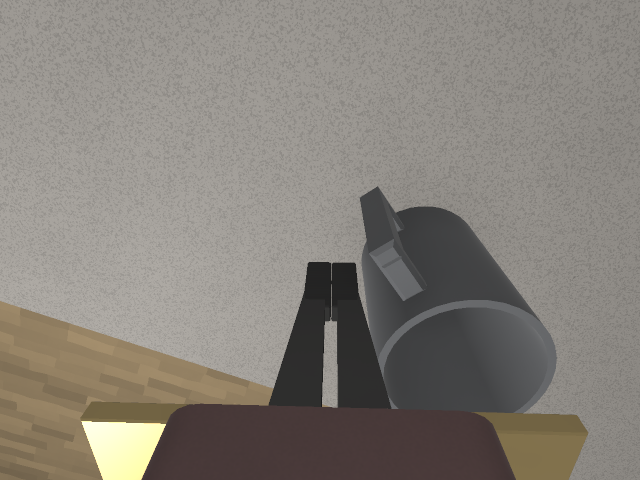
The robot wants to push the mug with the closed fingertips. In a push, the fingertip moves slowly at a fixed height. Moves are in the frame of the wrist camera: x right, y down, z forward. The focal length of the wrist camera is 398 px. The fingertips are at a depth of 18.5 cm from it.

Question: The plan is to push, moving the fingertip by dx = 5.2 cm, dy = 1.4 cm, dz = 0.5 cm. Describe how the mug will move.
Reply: It slides, and turns clockwise by about 25° (seen from above).
